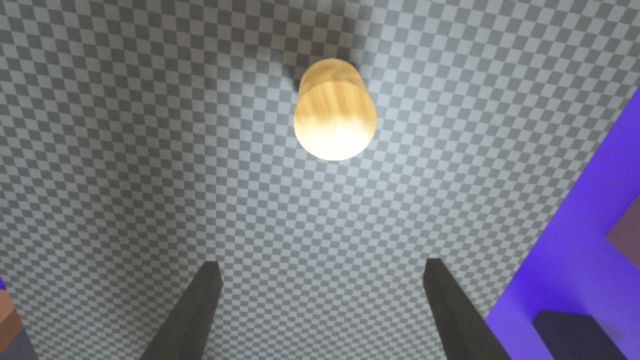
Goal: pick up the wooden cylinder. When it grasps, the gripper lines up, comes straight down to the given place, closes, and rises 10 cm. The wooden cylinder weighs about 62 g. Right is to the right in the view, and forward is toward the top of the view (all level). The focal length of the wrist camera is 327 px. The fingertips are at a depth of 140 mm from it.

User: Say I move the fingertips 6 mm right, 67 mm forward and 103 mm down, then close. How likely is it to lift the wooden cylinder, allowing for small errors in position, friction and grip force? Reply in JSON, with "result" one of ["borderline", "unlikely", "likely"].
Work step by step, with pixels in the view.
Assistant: Open fingertips: (257, 60) and (404, 58)
Their height above the table: 31 mm
Way in: clear.
The fingers overlap it by 31 mm from their tips.
They meet a corner or a slope.
That's too steep for friction to hold.
Answer: {"result": "unlikely"}
